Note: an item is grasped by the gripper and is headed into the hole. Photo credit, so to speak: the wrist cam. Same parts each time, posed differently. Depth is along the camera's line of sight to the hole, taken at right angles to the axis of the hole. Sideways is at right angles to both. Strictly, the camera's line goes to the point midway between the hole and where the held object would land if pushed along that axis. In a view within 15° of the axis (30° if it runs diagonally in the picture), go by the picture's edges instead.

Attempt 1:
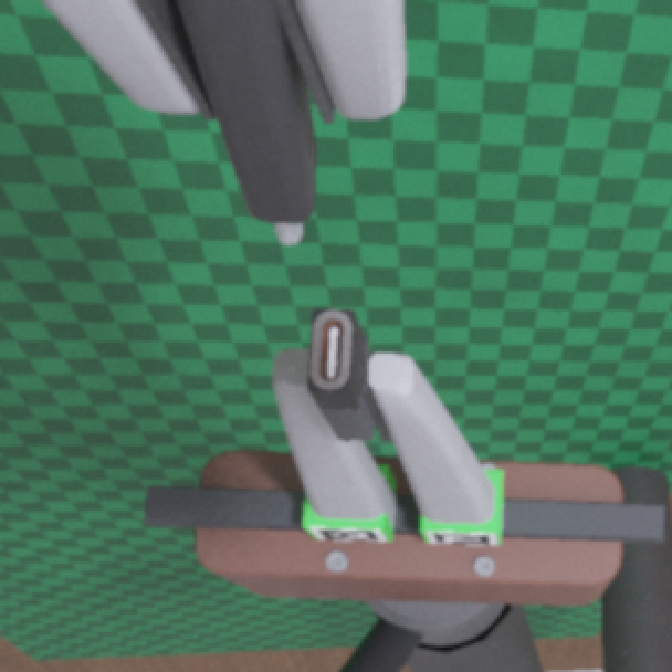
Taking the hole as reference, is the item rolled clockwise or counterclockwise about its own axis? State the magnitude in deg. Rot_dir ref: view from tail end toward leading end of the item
Counterclockwise, 2°
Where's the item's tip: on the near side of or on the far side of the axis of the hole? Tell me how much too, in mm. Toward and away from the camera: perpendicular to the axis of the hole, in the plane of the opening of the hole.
Far side, 5 mm
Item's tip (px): (290, 208)
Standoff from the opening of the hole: 27 mm

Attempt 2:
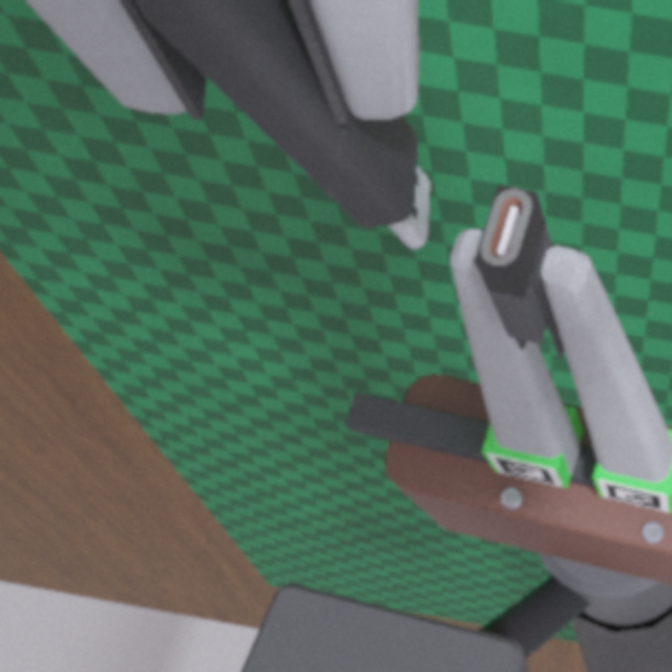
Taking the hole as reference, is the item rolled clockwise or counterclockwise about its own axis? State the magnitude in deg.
Counterclockwise, 14°
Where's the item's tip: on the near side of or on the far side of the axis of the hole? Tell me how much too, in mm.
Near side, 7 mm
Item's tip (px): (418, 212)
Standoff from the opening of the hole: 22 mm

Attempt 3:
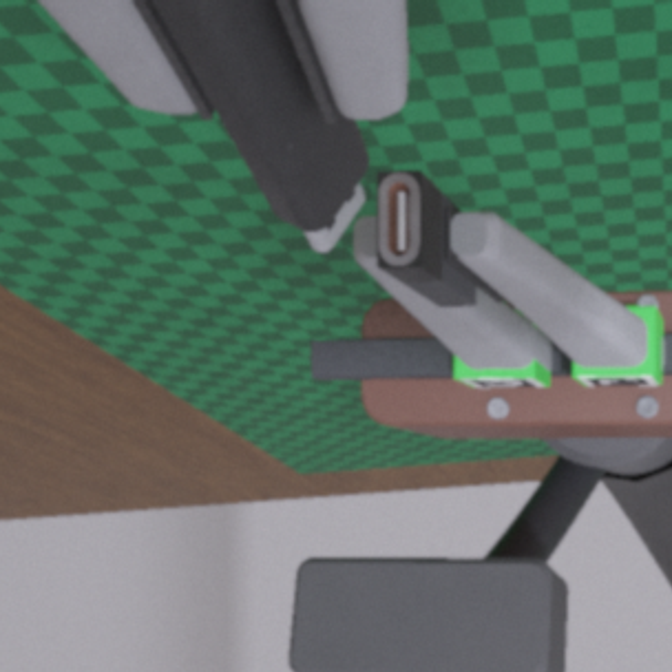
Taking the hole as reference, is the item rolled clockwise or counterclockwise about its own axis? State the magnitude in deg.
Clockwise, 28°
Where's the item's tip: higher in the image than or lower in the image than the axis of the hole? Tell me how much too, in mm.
Lower, 3 mm
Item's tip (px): (338, 220)
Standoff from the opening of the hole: 12 mm

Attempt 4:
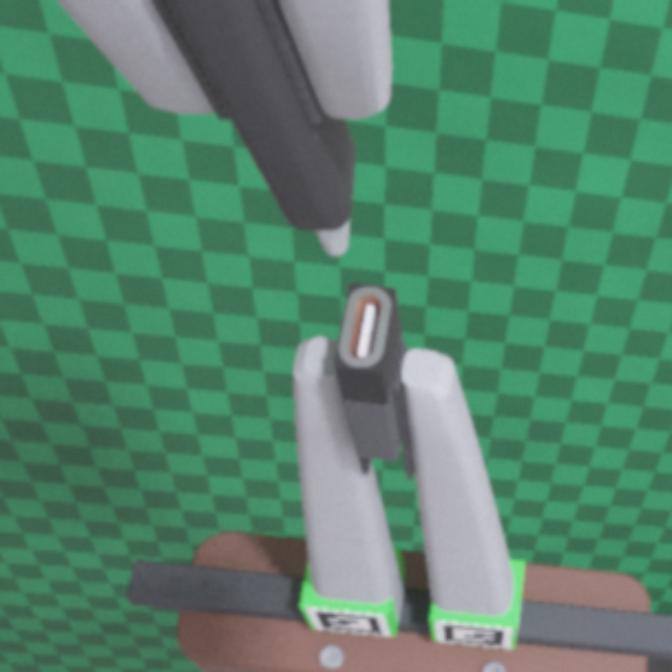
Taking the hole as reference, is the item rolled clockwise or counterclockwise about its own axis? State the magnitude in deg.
Counterclockwise, 4°
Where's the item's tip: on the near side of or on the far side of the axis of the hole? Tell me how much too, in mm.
Far side, 6 mm
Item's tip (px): (338, 220)
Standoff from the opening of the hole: 12 mm

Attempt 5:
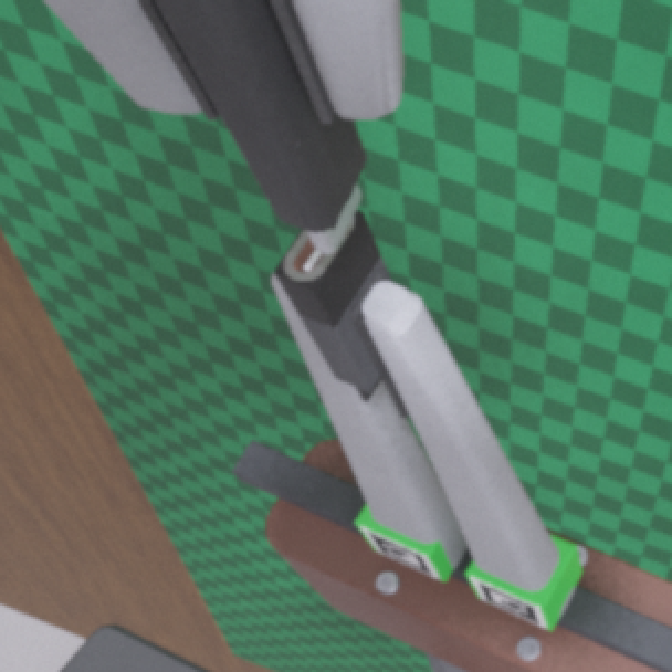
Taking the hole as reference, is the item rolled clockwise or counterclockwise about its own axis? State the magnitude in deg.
Counterclockwise, 4°
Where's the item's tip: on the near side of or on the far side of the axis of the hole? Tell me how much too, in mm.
Near side, 4 mm
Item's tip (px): (338, 220)
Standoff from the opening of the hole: 7 mm

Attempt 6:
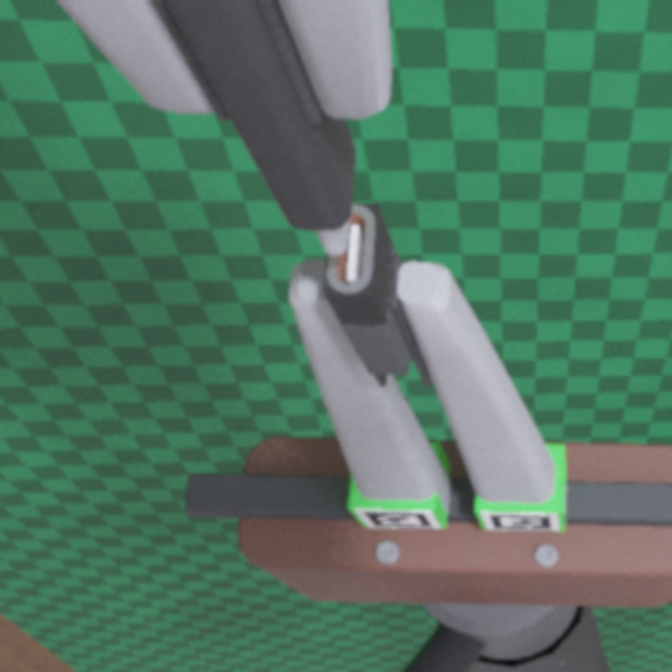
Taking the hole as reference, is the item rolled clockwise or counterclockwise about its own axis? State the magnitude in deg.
0°
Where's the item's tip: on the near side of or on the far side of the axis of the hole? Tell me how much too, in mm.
0 mm
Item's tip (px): (338, 220)
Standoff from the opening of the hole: 6 mm

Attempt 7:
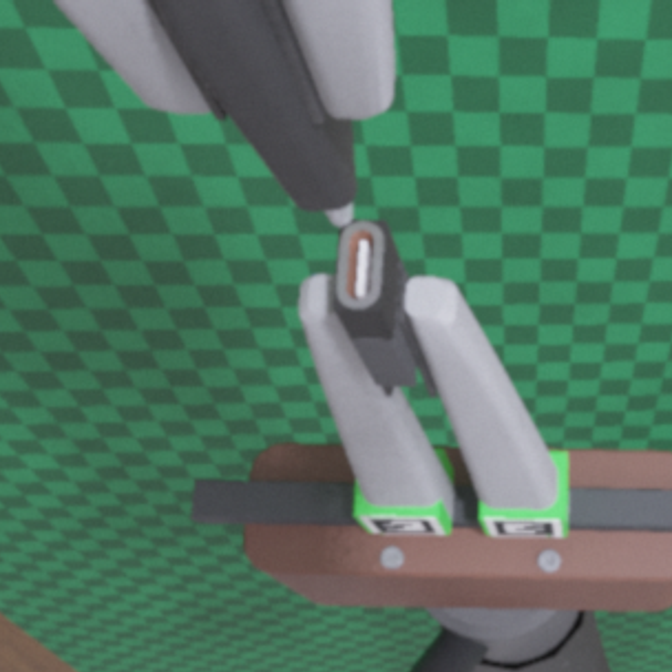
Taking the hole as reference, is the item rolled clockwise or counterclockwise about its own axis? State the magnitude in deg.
Counterclockwise, 6°
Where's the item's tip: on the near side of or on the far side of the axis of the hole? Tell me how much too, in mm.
Far side, 4 mm
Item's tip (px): (339, 188)
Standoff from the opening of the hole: 9 mm

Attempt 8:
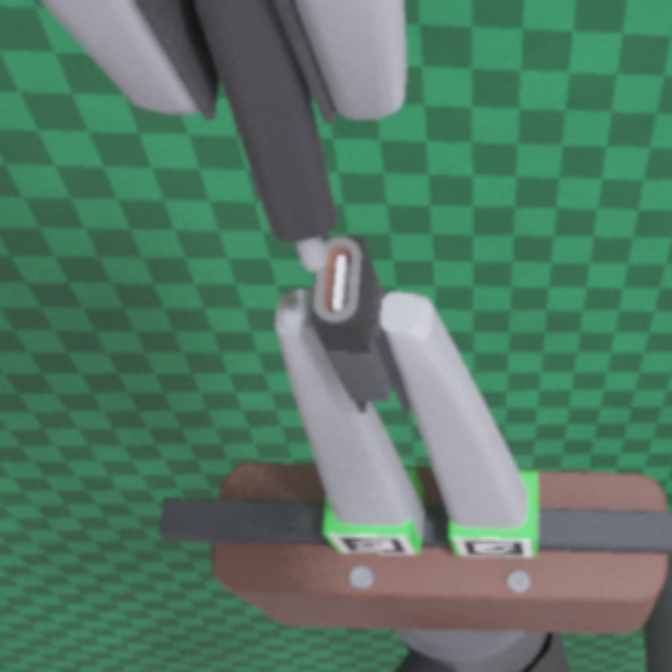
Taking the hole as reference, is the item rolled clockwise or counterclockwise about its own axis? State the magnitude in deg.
Counterclockwise, 20°
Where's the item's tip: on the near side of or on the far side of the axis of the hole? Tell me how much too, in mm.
Near side, 1 mm
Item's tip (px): (306, 238)
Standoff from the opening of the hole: 11 mm
